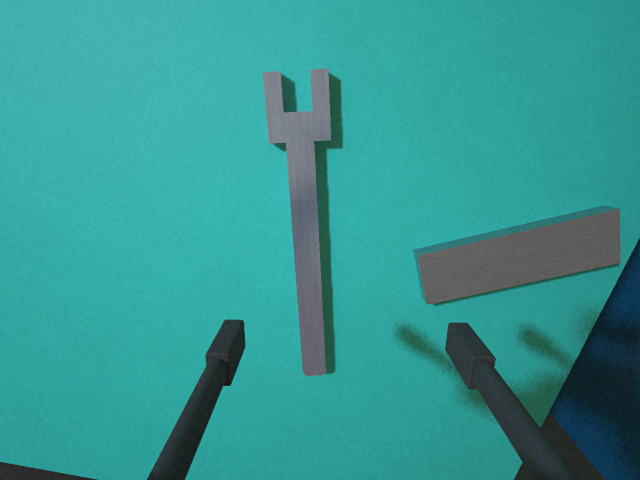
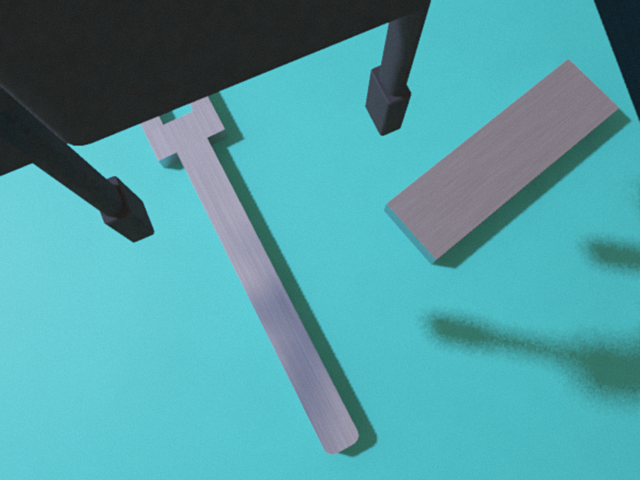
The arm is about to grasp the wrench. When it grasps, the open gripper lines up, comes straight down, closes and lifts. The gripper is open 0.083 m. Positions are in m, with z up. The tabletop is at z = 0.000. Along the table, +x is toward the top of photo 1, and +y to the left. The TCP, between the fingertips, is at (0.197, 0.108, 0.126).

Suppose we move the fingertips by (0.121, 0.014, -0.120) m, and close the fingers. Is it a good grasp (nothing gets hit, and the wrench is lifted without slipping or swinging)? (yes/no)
no
